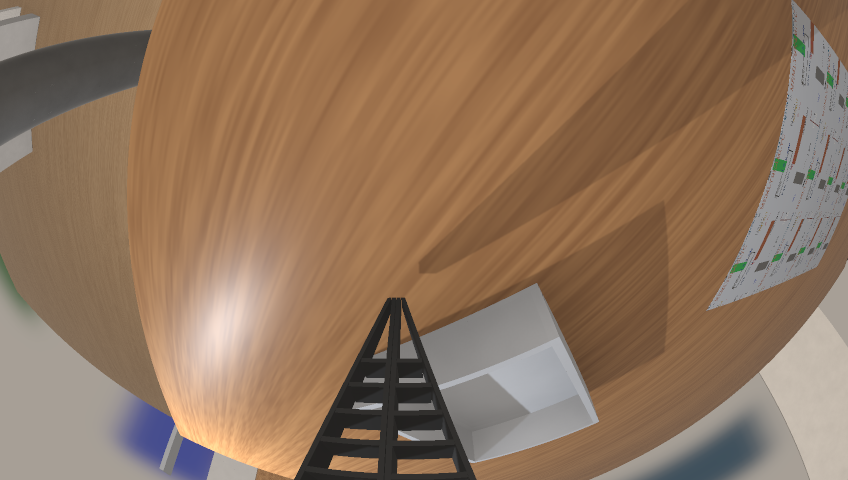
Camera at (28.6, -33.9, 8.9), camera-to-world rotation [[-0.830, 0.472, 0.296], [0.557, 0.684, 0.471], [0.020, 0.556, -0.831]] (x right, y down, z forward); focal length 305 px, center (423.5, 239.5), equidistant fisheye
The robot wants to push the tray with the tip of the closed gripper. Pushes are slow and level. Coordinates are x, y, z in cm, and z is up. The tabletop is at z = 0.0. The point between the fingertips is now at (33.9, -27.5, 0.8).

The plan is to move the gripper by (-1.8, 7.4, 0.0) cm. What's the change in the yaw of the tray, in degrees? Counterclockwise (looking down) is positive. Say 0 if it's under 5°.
-18
